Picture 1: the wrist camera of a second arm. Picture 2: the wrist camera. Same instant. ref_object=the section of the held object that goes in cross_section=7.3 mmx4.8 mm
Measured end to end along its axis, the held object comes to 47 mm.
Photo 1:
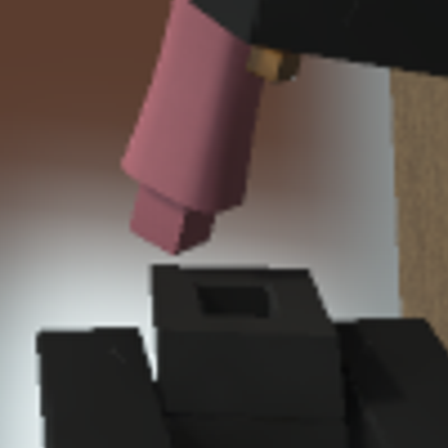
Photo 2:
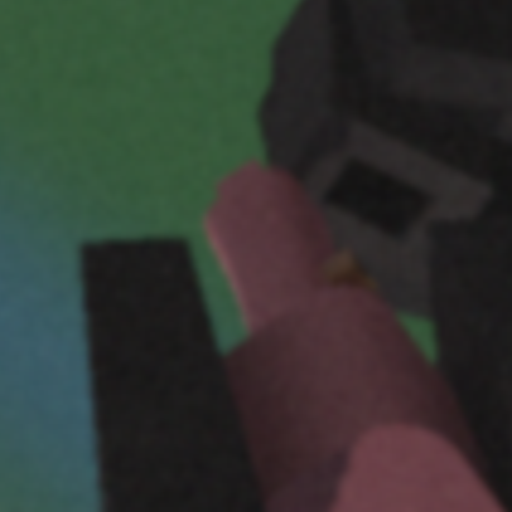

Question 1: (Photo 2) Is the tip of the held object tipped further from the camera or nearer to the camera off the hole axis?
Further

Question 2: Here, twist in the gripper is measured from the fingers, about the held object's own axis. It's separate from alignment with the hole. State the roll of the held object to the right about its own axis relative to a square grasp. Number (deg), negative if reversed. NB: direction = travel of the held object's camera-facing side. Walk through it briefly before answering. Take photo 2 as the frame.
Across its tip, its midline runs from [236, 212] to [276, 184]
Square in the fingers, that would run from [231, 200] to [280, 197]
So it's rolled about 32° to the left
=> -32

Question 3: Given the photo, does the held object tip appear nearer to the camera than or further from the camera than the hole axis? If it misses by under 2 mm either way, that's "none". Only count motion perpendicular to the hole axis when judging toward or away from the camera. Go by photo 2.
none

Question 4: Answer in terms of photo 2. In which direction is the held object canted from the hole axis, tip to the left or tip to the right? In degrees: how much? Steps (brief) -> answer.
Tip at [256, 198]
30 mm back along its center line: [331, 401]
If it were straight, that would be at [245, 471]
The difference has a component of 87.5 px to the right
At about 12.76 px/mm, that's 87.5 / 12.76 = 6.9 mm
Its tail end leans asin(6.9 / 30) = 13° that way, so its tip points to the left
=> Left, 13 degrees

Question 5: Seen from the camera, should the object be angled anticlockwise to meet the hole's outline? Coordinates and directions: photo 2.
Yes

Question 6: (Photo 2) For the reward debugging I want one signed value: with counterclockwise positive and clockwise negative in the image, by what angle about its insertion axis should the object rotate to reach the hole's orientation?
30°

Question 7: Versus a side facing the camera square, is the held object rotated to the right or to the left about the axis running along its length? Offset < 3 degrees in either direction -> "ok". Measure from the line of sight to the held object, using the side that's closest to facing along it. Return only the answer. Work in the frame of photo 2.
Left
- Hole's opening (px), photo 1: [237, 297]
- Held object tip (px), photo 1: [168, 236]
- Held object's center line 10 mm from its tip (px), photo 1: [195, 134]
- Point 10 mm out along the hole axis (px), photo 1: [227, 176]
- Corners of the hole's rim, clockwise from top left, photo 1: [198, 280], [266, 282], [277, 315], [206, 313]
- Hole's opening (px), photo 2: [377, 198]
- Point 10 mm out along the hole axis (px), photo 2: [381, 280]
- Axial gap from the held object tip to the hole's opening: 1.9 mm
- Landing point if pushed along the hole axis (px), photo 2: [256, 184]
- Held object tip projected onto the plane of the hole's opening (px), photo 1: [170, 258]

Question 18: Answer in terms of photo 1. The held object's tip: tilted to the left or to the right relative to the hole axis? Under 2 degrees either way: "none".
Left

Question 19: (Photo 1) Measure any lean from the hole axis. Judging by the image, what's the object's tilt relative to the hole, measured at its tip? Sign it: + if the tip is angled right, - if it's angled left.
-18°
